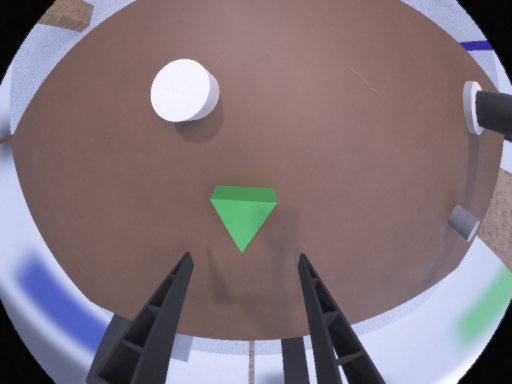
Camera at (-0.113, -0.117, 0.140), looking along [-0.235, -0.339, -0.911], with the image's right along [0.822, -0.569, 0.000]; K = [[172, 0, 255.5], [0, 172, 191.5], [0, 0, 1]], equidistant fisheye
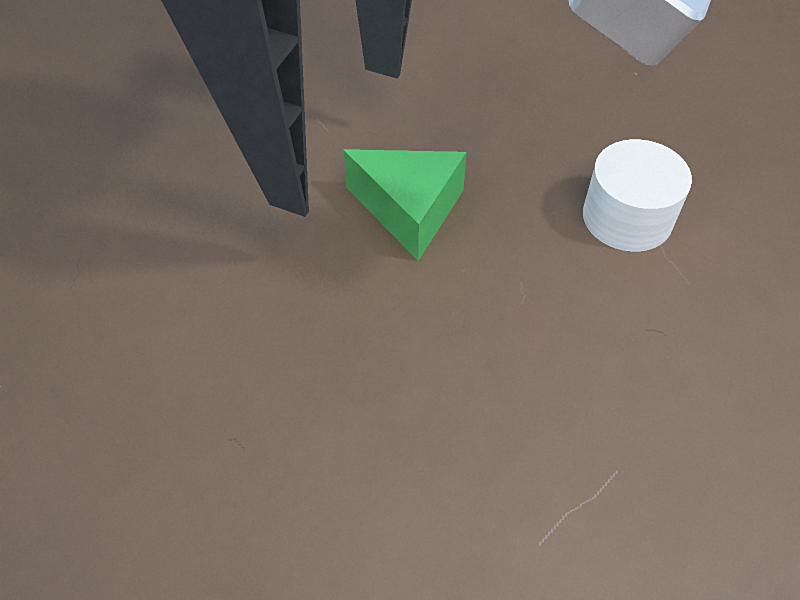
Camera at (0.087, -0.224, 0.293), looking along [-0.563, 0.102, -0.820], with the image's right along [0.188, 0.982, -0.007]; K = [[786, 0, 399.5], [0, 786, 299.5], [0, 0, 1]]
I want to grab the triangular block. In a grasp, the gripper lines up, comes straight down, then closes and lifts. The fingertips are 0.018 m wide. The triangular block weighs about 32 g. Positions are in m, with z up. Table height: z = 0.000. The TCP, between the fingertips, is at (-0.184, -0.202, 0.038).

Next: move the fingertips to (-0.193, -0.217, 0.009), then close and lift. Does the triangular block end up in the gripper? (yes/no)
no

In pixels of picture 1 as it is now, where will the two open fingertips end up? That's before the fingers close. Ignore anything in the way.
(204, 250) and (292, 251)

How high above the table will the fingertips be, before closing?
0.009 m
